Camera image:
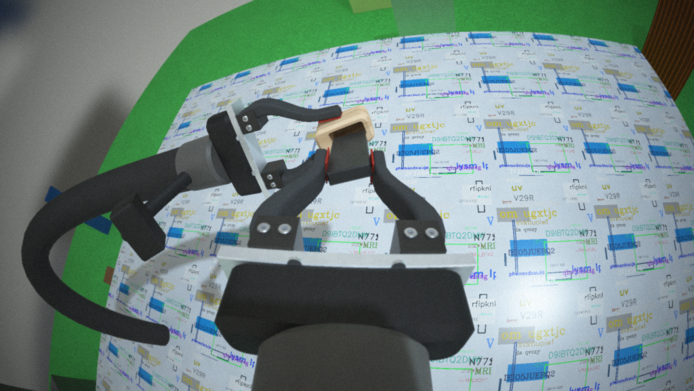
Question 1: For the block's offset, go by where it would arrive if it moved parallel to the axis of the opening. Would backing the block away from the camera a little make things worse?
Yes
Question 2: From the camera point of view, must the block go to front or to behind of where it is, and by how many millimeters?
To front, 2.7 mm
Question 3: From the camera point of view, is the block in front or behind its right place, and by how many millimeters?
Behind, 2.7 mm
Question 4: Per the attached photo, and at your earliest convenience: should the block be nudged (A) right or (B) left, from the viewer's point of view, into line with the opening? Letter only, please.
B
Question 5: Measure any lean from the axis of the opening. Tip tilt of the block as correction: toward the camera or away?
As correction, the tip should be tilted 3.9° toward the camera.
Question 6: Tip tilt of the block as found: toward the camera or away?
As found, the tip is tilted 3.9° away from the camera.
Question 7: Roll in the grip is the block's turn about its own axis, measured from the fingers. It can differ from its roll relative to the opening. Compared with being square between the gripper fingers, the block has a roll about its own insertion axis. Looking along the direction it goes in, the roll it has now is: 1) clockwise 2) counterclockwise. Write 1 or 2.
2
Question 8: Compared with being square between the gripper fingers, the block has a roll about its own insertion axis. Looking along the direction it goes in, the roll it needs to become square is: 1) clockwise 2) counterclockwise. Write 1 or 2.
1
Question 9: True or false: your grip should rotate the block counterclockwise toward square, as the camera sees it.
False
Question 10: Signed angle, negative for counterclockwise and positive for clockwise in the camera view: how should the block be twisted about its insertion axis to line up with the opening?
-7.2°
